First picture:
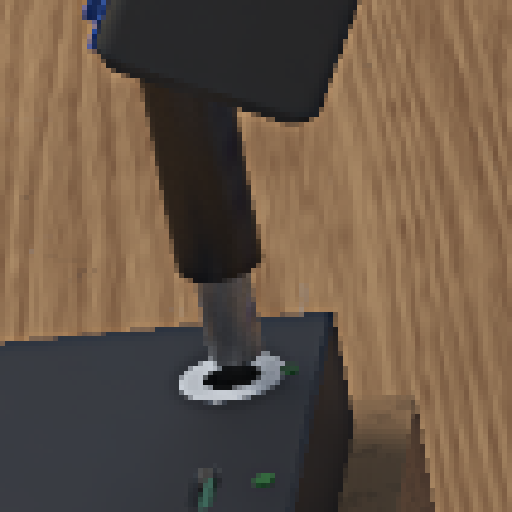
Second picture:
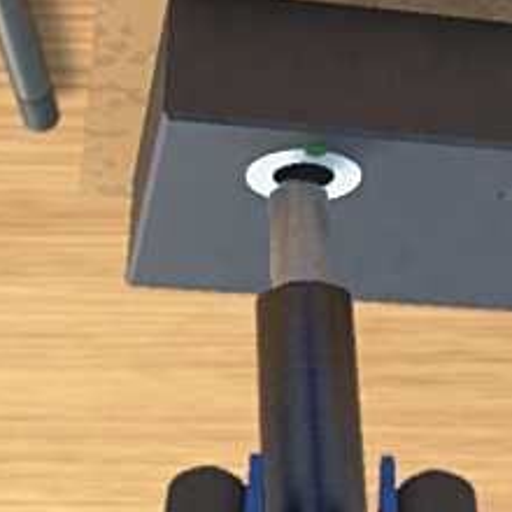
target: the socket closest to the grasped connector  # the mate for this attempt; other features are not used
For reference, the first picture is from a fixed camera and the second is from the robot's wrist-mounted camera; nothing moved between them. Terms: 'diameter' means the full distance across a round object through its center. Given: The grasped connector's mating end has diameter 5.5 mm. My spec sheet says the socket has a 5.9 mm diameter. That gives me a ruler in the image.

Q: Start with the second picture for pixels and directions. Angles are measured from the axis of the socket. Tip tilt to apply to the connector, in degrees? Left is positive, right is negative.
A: -2°
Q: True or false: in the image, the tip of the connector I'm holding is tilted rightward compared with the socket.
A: False
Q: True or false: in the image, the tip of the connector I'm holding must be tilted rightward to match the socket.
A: True
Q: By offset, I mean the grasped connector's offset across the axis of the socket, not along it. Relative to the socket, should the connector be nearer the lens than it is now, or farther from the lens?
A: Farther
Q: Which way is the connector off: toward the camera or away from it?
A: Toward the camera, 1 mm.
